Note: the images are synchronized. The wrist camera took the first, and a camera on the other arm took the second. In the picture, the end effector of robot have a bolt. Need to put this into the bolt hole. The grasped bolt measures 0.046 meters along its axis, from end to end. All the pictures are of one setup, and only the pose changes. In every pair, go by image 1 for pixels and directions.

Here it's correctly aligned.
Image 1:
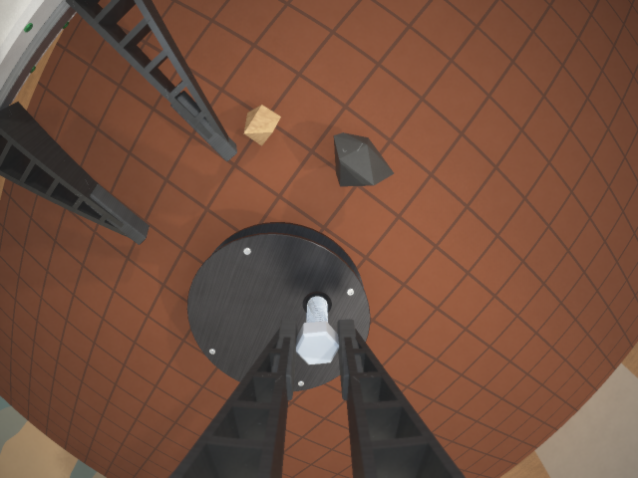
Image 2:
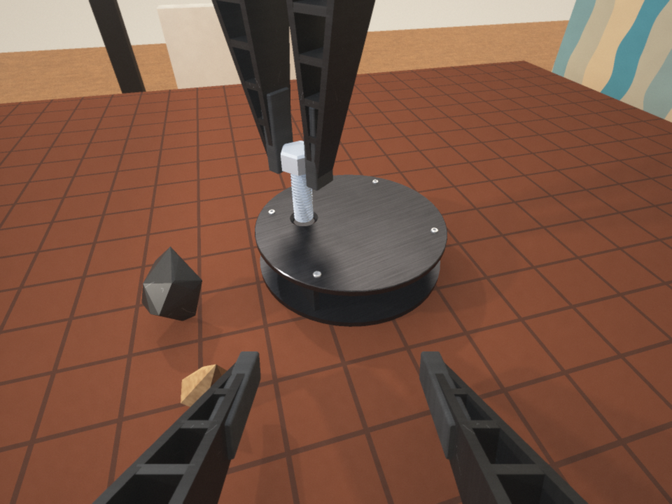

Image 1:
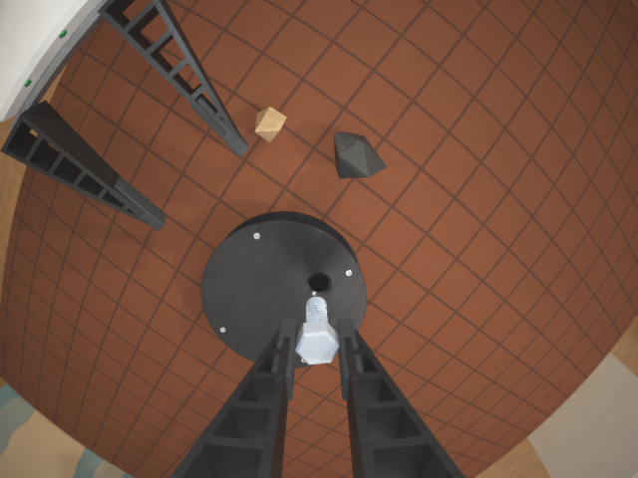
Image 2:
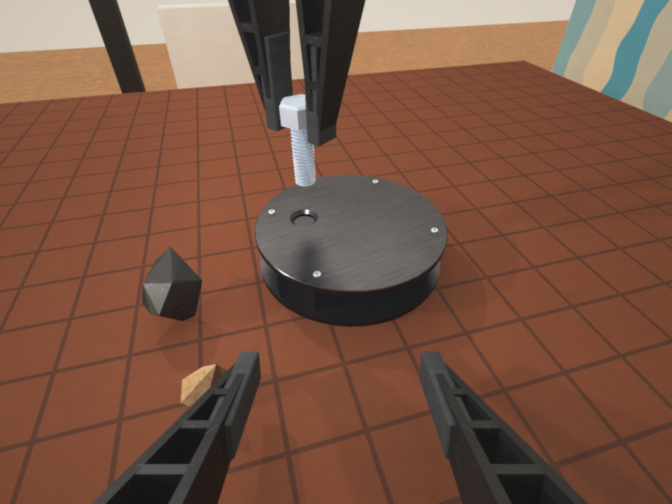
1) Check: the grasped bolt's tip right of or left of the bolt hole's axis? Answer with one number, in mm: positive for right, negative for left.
-1.7

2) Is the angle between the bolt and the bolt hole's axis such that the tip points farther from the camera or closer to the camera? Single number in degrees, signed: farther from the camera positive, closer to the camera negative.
0

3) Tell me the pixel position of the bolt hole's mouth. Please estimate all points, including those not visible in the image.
(319, 284)

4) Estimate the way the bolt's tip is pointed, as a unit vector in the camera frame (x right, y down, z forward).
[-0.02, -0.28, 0.96]

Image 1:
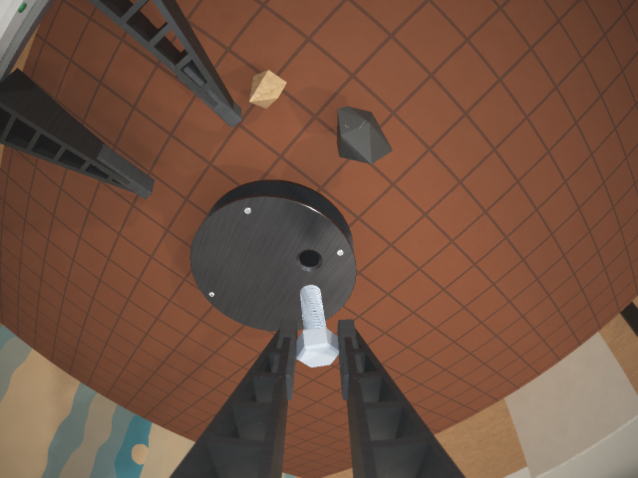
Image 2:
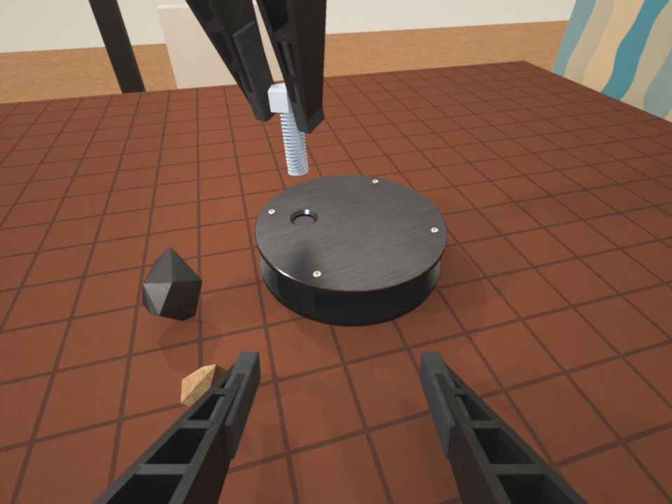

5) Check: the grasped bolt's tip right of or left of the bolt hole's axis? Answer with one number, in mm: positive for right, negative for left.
1.8

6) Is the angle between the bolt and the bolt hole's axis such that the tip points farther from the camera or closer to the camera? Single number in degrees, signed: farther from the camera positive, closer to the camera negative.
-3

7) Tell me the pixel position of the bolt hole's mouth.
(309, 260)

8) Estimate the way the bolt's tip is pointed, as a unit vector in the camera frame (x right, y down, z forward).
[-0.10, -0.57, 0.81]

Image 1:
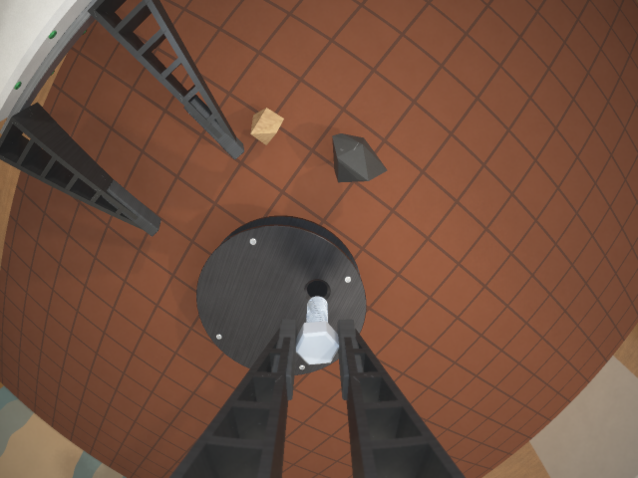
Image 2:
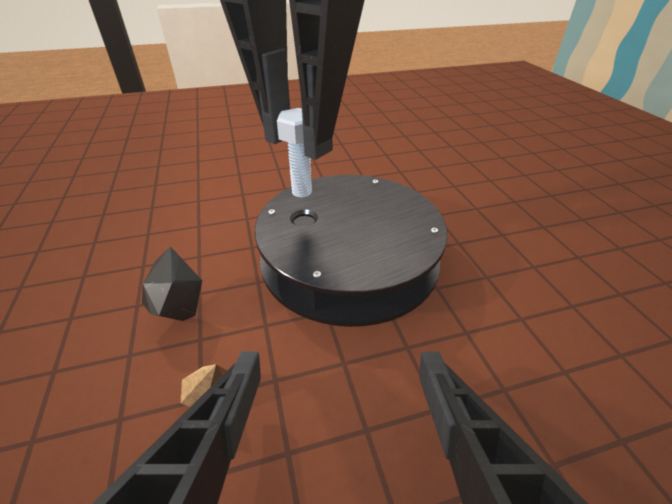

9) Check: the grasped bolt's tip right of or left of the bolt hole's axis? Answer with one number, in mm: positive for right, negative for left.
0.1

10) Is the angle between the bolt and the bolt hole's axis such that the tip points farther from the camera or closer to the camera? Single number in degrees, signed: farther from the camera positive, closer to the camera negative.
0

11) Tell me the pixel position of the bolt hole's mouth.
(317, 291)

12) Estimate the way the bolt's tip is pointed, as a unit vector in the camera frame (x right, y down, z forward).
[0.00, -0.28, 0.96]
